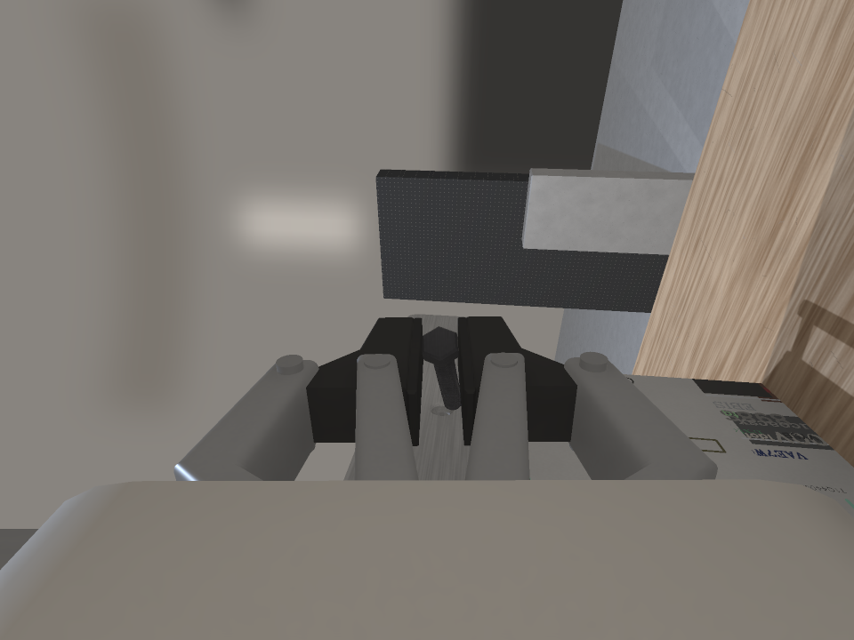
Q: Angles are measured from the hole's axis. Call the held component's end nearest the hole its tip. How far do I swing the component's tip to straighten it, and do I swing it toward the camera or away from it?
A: 33°, toward the camera
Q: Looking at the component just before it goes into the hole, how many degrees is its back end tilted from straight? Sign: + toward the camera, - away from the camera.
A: +33°
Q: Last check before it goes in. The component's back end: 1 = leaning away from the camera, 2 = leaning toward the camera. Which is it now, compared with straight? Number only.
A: 2
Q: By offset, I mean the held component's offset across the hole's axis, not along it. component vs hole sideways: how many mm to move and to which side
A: 2.9 mm, left
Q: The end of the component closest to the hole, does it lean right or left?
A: It leans right.
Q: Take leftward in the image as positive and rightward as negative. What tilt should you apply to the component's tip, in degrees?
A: 7°
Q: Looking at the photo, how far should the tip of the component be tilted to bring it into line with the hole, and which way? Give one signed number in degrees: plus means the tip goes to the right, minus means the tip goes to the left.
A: -7°
